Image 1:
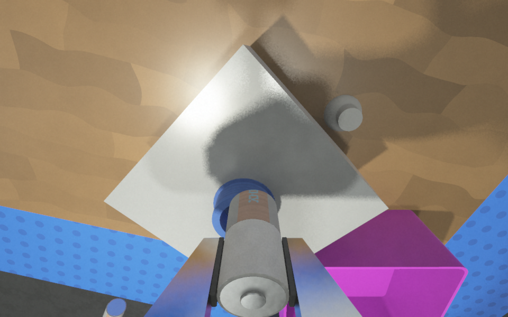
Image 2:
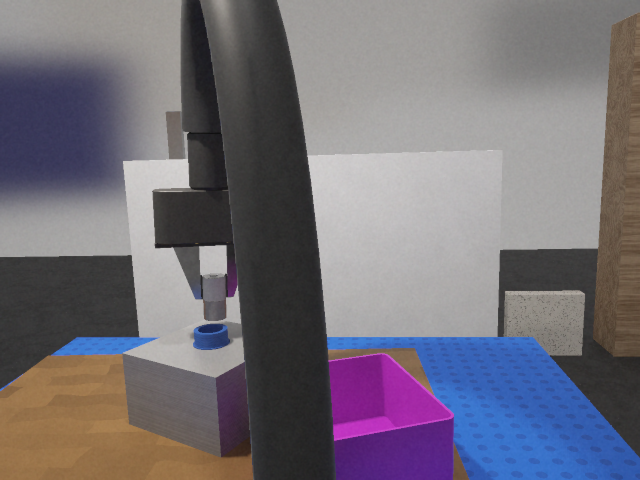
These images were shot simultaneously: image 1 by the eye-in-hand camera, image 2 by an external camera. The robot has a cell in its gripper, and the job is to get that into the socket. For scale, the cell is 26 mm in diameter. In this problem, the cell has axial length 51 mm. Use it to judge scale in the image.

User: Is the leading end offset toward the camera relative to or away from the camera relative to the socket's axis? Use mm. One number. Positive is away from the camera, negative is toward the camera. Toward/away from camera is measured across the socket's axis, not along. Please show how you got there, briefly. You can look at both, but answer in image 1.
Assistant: Image 1: leading end at (253, 209), socket at (242, 221)
Image 2: leading end at (215, 317), socket at (210, 328)
Let g be the gap along the axis, d the offset away from image 1's camera, and s the offset to the right in image 1
s ≈ 5.4 mm
In image 1 it looks -7.3 mm out along the axis: 0.66 g + 0.75 d - 0.02 s = -7.3
In image 2 it looks 12.2 mm out along the axis: 0.95 g - 0.32 d - 0.01 s = 12.2
Solving: g = 7.5 mm, d = -16.2 mm
=> -16.2

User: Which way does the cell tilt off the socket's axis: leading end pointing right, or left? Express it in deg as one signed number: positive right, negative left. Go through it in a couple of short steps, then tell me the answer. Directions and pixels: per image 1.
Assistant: Leading end at (253, 209)
50 mm back along its center line: (253, 298)
If it were straight, that would be at (249, 297)
The difference has a component of 4.0 px right
At about 2.83 px/mm, that's 4.0 / 2.83 = 1.4 mm
Its back end leans asin(1.4 / 50) = 2° that way, so its leading end points left
=> -2
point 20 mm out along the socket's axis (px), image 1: (240, 247)
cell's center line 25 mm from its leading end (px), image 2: (214, 296)
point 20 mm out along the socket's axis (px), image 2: (209, 311)
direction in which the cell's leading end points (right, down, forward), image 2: [0.00, 0.98, 0.17]
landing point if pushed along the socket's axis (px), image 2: (215, 324)
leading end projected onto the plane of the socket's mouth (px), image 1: (253, 200)
